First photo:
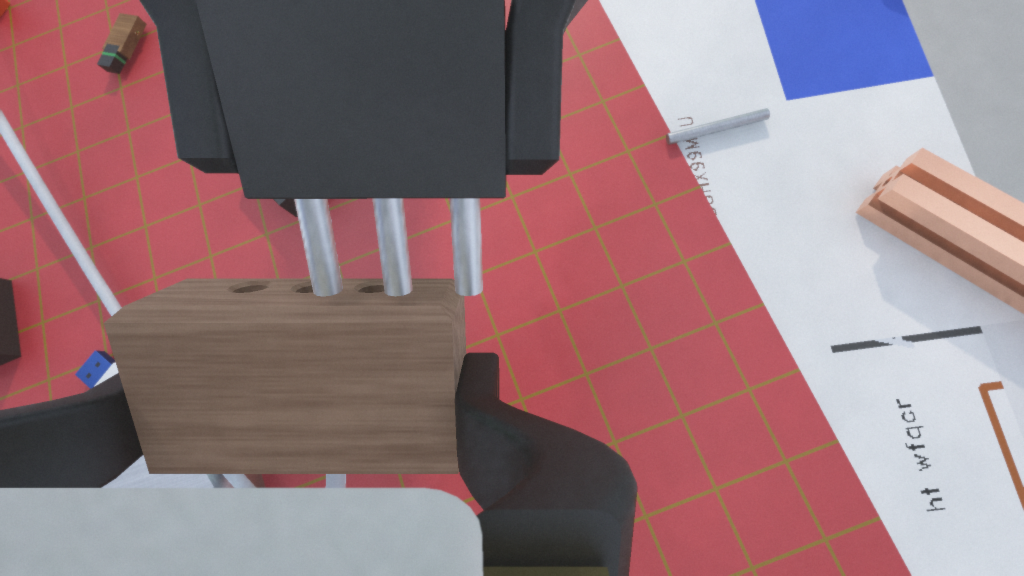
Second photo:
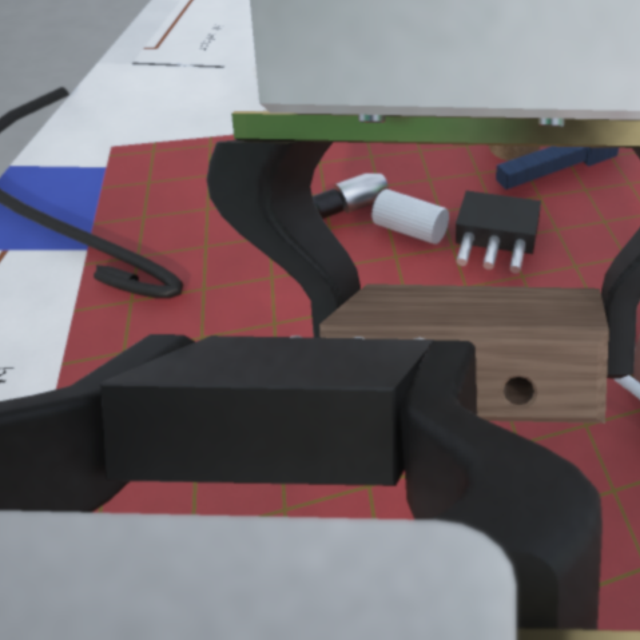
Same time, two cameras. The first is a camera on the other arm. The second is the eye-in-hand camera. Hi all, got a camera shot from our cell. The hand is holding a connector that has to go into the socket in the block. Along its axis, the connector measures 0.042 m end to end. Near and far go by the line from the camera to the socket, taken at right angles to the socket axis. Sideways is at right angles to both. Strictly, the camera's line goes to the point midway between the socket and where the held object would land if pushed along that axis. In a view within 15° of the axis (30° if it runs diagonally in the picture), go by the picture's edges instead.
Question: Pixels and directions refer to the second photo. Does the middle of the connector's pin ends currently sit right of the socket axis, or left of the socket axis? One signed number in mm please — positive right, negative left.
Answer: -21.5

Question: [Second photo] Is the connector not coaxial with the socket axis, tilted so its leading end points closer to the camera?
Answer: no

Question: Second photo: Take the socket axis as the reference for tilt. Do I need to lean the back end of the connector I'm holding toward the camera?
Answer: No.
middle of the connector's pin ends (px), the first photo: [398, 290]
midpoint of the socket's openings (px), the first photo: [312, 286]
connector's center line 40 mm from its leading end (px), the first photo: [367, 20]
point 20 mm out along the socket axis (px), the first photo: [297, 180]
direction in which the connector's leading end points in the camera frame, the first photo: [0.00, 0.91, 0.42]
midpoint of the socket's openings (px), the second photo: [459, 391]
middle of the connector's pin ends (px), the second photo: [358, 348]
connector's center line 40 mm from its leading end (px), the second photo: [257, 428]
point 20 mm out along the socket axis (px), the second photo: [440, 442]
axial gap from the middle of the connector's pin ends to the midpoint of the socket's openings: 2.5 mm
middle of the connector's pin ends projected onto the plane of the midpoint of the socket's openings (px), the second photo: [362, 343]
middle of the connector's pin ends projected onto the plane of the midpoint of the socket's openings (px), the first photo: [399, 304]

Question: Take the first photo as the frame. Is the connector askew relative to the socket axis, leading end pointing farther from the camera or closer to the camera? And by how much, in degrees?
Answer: farther, 6.0 degrees

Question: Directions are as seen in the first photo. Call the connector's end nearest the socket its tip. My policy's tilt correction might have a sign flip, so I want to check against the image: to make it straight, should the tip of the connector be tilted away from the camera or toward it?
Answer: The tip should be tilted toward the camera.
